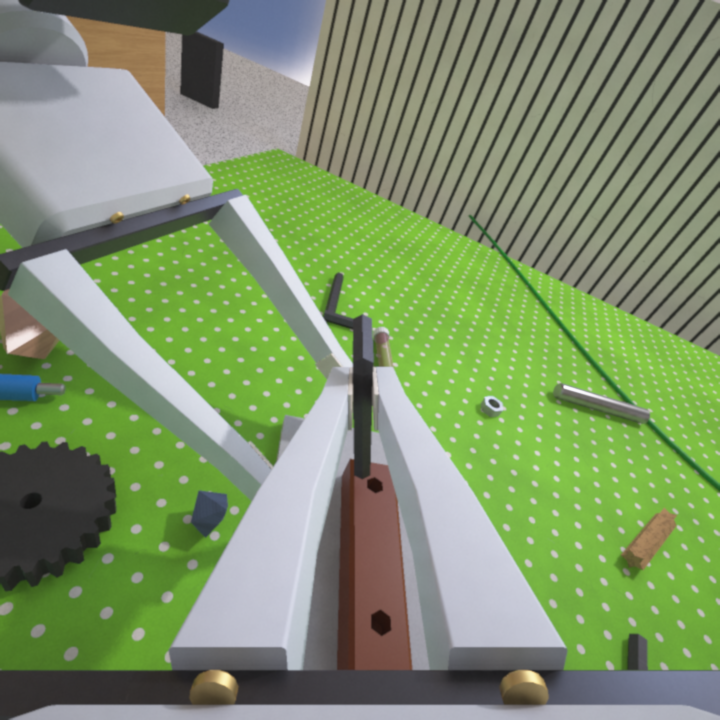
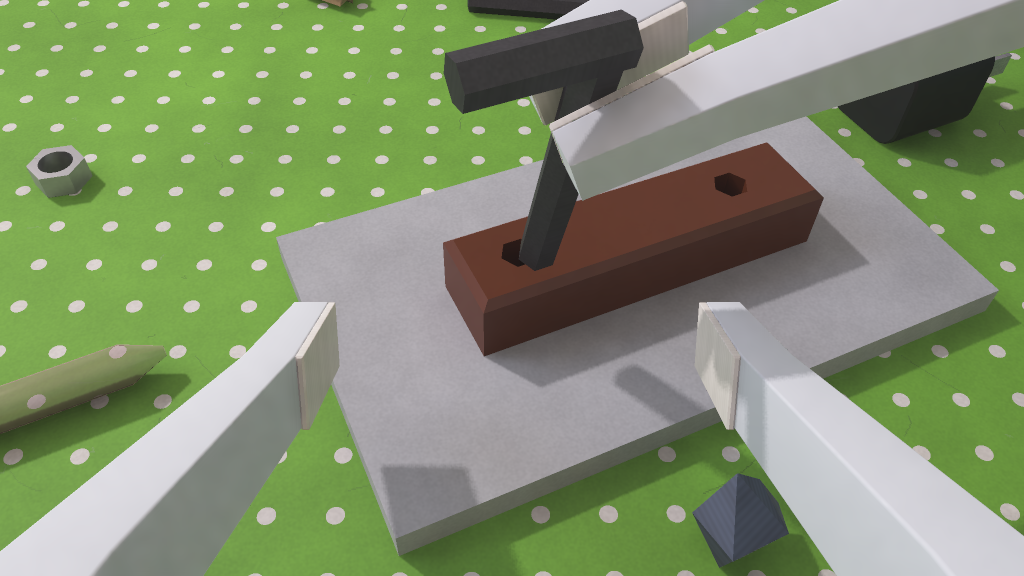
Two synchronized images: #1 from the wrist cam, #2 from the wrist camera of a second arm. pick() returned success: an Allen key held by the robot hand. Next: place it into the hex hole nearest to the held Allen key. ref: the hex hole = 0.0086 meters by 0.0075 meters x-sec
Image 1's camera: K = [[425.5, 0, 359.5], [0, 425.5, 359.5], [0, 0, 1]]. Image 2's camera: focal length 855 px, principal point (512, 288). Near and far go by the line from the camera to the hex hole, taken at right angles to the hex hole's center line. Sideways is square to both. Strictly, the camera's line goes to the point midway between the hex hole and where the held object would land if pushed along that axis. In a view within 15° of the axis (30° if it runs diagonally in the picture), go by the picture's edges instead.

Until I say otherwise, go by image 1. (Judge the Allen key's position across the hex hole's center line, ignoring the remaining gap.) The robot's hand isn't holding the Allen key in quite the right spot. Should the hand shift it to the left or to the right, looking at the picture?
It should shift it to the right.
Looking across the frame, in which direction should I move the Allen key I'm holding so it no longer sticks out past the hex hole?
To the right.
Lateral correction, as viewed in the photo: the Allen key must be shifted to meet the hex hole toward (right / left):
Right
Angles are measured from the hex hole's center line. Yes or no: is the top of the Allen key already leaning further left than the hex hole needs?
yes
